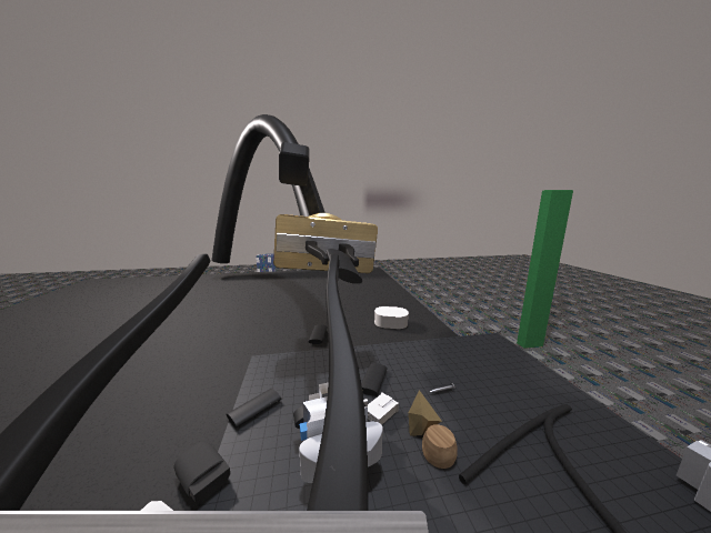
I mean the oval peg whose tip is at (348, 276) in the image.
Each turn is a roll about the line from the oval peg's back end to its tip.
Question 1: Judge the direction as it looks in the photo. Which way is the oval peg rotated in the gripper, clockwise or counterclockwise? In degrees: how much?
19° clockwise
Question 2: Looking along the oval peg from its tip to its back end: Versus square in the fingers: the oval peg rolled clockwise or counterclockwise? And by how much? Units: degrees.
19° clockwise
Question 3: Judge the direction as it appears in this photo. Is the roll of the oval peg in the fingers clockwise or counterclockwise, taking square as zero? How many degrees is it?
19° clockwise
